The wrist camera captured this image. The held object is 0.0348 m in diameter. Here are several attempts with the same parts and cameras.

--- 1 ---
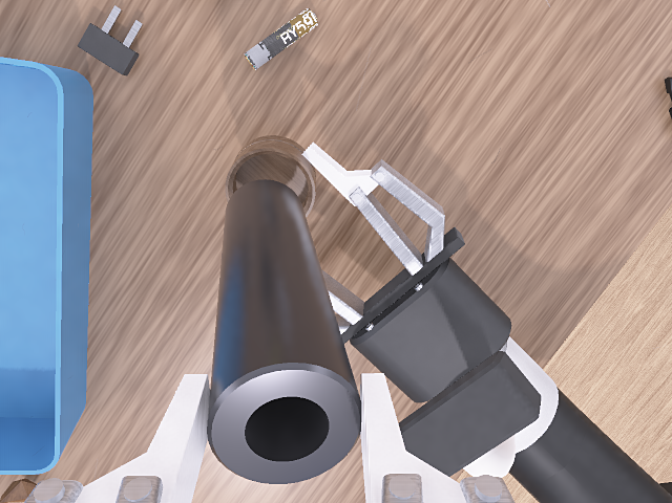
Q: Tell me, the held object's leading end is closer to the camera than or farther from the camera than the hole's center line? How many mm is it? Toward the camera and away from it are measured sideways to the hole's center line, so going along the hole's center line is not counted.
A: Farther, 3.7 mm
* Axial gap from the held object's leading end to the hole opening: 21.3 mm

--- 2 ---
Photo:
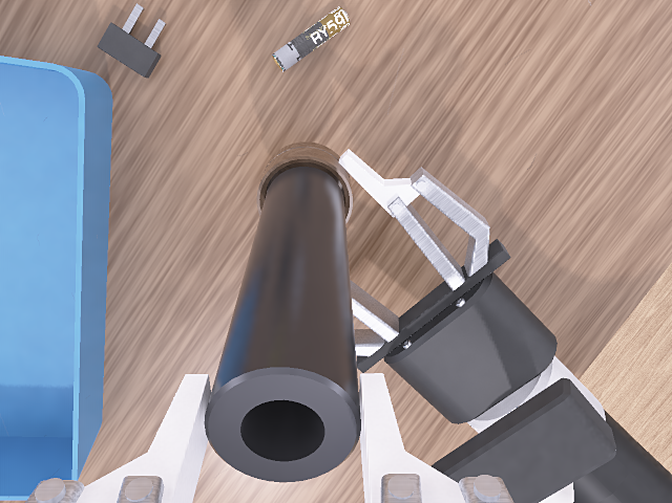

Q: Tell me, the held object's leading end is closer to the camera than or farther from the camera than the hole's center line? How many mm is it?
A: Closer, 0.2 mm
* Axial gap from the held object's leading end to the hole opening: 2.5 mm

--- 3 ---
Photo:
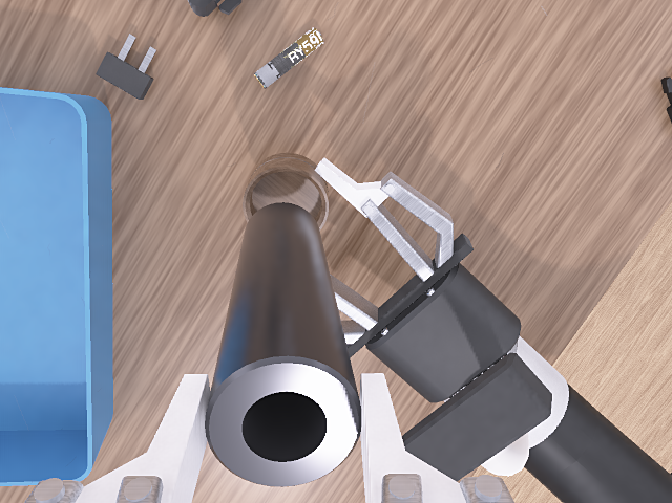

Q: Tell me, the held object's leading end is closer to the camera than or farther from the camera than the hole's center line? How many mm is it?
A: Farther, 3.5 mm
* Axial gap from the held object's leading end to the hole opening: 29.3 mm

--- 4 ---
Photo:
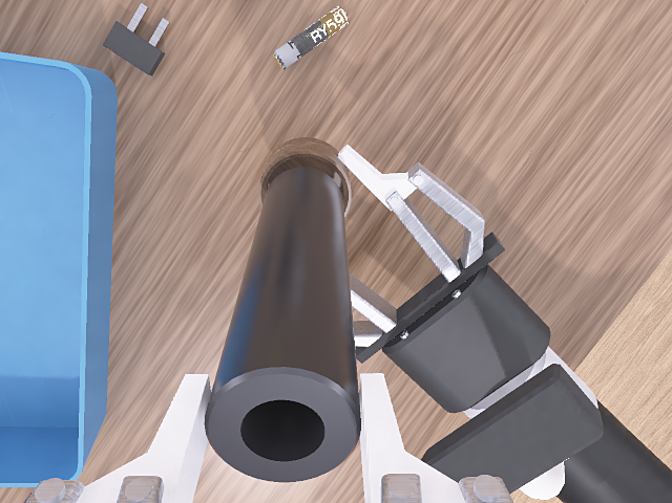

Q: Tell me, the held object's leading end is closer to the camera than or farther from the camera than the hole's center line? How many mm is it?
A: 0.0 mm
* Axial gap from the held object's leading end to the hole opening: 10.3 mm

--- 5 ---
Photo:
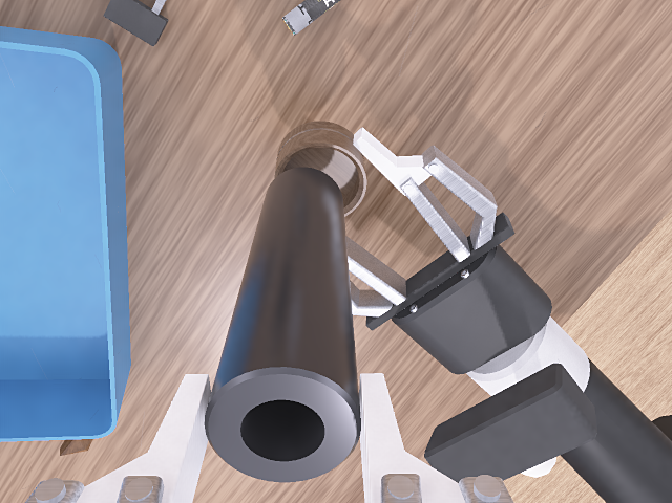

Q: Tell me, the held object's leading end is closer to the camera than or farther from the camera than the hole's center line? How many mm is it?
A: Farther, 1.6 mm
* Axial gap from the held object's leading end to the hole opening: 14.5 mm

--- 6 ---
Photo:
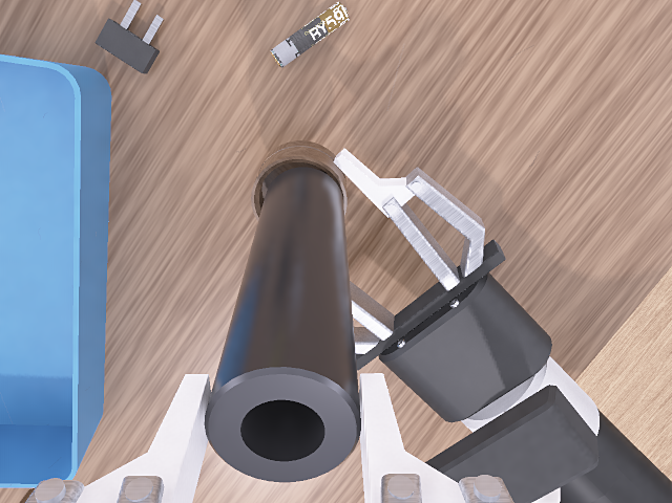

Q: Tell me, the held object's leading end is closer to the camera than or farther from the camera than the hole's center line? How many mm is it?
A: Closer, 0.4 mm
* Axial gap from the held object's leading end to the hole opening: 2.7 mm

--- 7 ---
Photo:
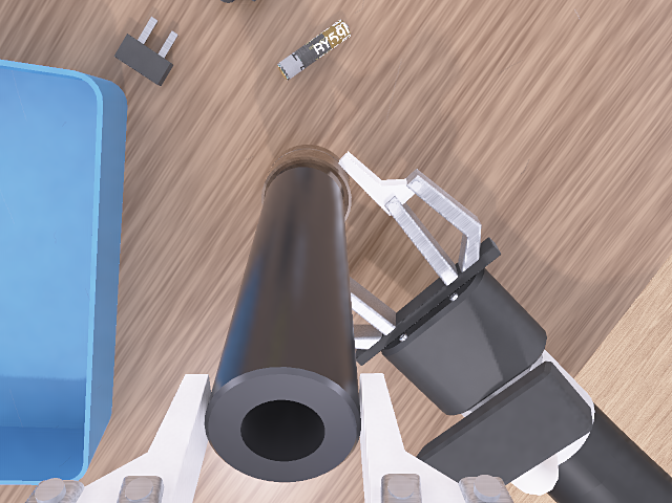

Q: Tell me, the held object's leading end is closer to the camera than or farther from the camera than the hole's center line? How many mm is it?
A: Closer, 4.5 mm
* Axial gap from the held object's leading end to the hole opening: 17.3 mm
